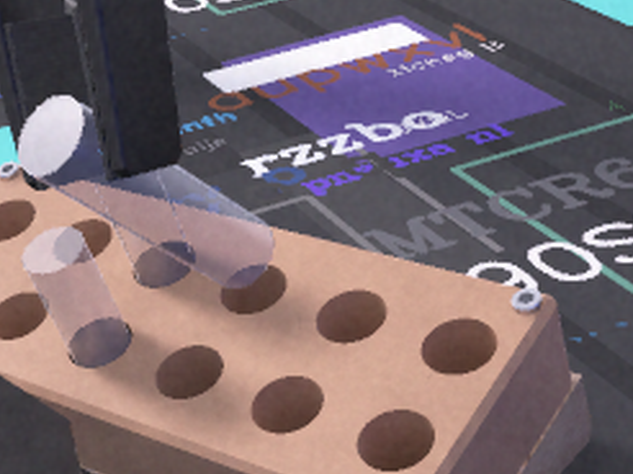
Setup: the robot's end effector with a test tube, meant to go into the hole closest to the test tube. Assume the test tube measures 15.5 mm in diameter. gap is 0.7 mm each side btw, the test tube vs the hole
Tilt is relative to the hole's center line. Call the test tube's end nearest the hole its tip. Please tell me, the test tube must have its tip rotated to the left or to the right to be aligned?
To the left.
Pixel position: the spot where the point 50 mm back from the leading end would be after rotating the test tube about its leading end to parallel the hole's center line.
(169, 59)
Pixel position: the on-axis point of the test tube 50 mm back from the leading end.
(83, 155)
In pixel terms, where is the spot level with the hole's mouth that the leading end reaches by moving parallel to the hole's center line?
(303, 405)
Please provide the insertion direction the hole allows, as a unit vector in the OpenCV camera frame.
[0.32, 0.67, 0.67]
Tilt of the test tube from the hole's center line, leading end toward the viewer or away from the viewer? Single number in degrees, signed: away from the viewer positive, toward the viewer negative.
12
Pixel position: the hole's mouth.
(287, 404)
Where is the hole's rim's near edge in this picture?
(297, 430)
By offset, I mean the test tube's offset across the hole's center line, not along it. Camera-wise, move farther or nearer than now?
Farther
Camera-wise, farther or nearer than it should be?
Nearer
